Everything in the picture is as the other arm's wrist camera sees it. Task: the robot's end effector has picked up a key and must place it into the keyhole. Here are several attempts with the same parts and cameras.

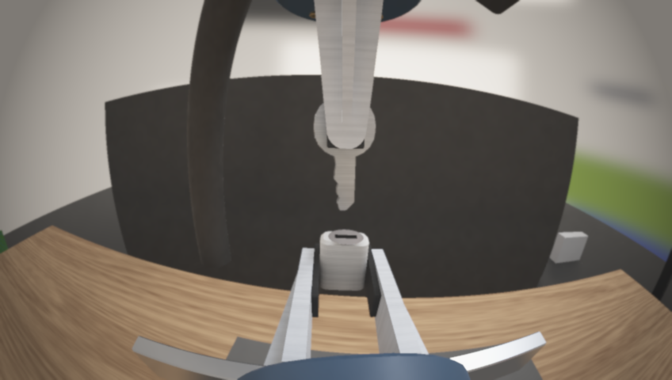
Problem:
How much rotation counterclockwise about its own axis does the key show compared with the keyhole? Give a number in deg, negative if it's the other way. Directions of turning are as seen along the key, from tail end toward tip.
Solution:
+9

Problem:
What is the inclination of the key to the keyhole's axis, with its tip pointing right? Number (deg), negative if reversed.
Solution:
+2

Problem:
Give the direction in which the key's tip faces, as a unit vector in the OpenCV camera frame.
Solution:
[-0.02, 0.98, 0.18]

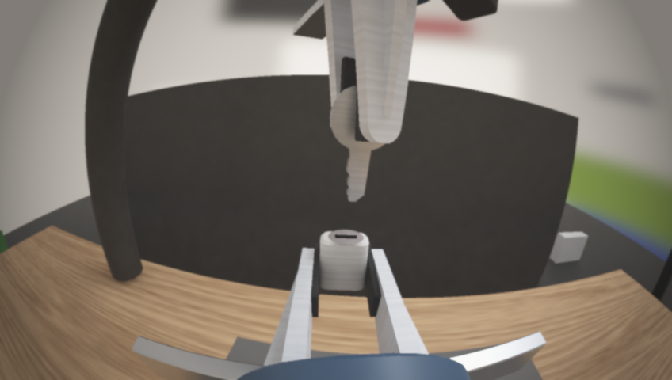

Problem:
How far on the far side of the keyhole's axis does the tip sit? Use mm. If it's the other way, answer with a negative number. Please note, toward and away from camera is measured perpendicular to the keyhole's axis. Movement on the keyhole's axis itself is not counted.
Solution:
+0.8

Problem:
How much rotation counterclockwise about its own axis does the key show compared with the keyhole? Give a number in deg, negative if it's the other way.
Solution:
+6

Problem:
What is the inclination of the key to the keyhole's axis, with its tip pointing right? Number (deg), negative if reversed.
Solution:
-4

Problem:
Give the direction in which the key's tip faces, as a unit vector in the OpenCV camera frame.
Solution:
[-0.11, 0.92, 0.38]

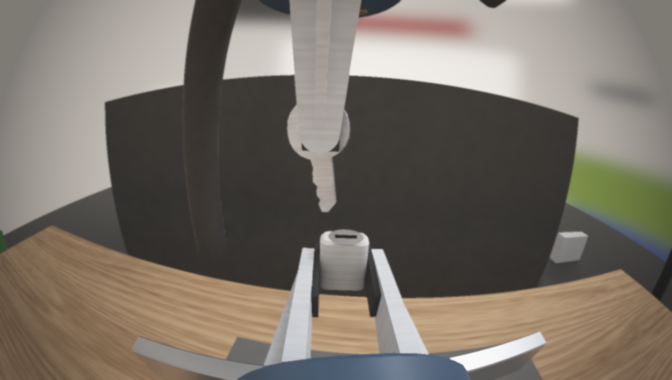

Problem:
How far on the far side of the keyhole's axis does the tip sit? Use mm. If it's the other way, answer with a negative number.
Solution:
+0.1

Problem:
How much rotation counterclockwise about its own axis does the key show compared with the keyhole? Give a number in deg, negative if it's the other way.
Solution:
-10

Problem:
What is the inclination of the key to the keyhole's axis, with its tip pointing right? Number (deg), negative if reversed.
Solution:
+7

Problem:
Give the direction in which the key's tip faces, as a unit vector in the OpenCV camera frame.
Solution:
[0.08, 0.97, 0.22]

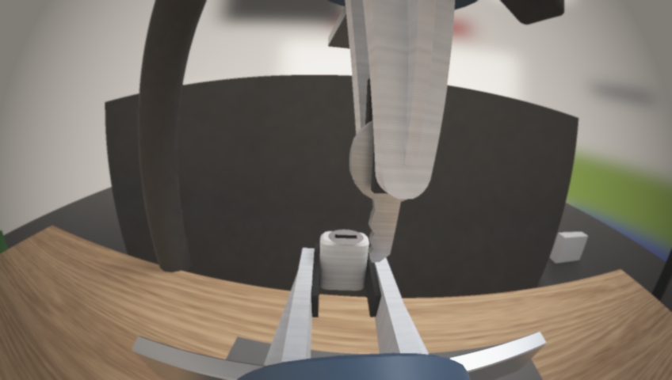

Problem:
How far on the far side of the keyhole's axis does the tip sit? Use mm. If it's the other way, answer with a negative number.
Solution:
-22.5

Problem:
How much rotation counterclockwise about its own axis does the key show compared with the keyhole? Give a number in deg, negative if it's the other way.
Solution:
+5

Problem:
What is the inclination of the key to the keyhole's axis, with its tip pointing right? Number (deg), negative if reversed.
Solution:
-3

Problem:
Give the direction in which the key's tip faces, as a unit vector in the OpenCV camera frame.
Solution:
[-0.10, 0.95, 0.28]

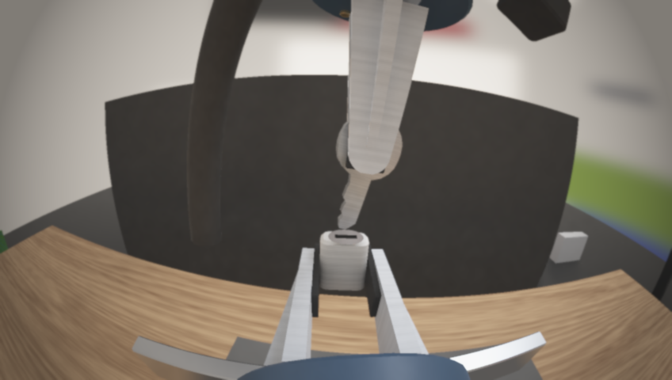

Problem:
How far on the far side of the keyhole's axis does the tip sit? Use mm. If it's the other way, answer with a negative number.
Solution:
-4.7

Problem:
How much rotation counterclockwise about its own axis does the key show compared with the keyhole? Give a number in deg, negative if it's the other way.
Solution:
+10

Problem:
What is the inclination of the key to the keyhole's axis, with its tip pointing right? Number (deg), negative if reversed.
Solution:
-15

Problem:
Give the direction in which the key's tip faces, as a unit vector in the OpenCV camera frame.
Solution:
[-0.31, 0.93, 0.22]

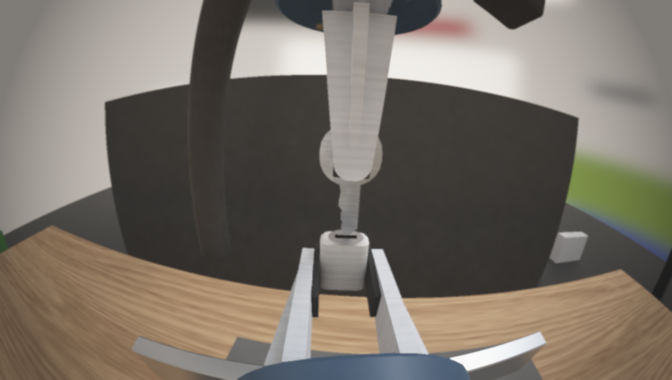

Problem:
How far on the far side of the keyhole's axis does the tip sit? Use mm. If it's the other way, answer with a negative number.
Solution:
0.0

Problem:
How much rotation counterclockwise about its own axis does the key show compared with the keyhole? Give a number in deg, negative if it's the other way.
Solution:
0

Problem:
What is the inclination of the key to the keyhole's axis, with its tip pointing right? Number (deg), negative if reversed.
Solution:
0

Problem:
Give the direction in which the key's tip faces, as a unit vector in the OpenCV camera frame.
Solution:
[-0.04, 0.97, 0.24]

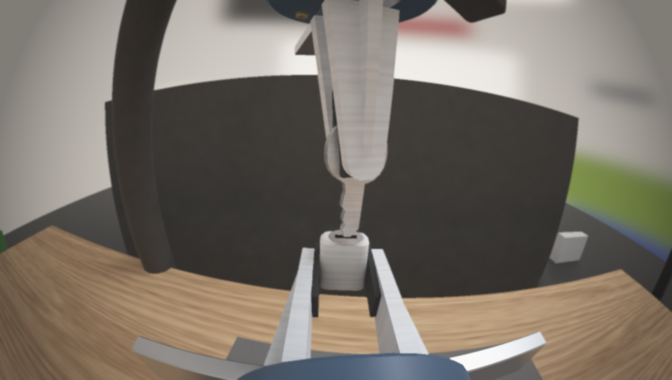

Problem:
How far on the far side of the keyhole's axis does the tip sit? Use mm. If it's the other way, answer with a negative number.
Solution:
-4.9

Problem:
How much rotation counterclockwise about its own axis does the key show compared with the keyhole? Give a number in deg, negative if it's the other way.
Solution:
+19

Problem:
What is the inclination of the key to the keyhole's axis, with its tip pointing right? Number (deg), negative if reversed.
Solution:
-4

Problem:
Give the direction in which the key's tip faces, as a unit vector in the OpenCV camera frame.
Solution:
[-0.11, 0.97, 0.19]

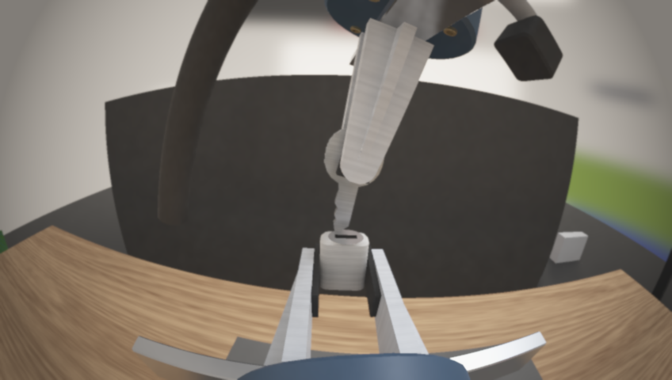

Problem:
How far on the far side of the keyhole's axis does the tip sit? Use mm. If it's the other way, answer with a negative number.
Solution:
+5.9

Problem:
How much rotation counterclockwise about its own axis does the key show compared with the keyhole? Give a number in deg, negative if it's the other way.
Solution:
+4

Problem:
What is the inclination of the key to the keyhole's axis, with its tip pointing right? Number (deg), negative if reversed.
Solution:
-10

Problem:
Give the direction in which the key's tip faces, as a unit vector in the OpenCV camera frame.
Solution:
[-0.21, 0.94, 0.26]
